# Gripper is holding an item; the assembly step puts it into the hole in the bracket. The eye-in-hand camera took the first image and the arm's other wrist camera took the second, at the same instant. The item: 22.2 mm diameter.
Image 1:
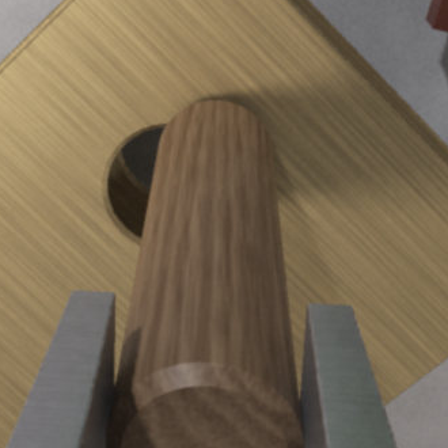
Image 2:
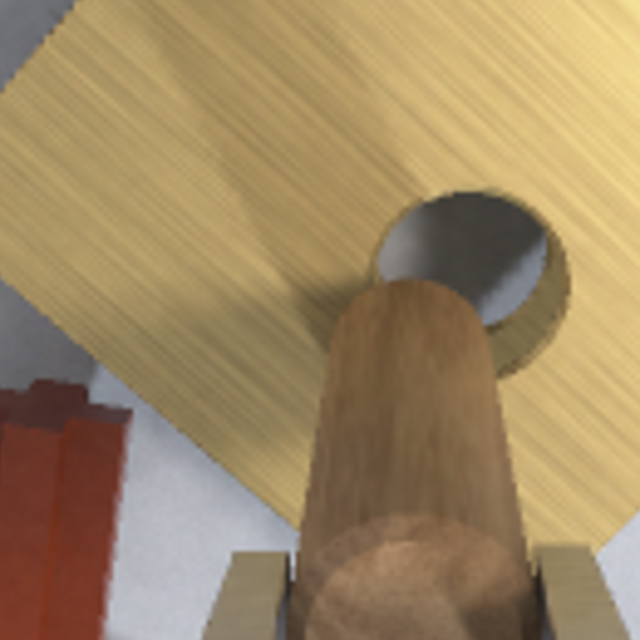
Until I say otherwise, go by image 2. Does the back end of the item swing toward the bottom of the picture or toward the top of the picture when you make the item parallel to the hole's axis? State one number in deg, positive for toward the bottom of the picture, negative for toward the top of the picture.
0
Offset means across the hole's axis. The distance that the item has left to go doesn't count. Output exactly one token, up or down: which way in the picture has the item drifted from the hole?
down
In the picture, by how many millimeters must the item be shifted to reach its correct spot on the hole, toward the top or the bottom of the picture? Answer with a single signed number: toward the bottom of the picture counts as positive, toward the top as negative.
-9.3 mm
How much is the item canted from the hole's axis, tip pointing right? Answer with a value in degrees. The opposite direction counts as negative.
0
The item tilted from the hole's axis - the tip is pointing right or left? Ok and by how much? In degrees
0 degrees
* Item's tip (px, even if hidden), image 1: (215, 151)
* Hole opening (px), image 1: (171, 189)
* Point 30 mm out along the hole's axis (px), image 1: (162, 253)
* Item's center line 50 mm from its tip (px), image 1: (211, 262)
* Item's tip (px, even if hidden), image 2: (409, 354)
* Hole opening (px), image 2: (468, 286)
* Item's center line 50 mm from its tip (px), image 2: (411, 465)
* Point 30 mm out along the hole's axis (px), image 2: (478, 338)
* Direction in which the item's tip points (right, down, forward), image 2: [0.00, -0.31, 0.95]
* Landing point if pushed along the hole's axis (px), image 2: (409, 351)
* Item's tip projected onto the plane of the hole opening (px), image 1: (215, 149)
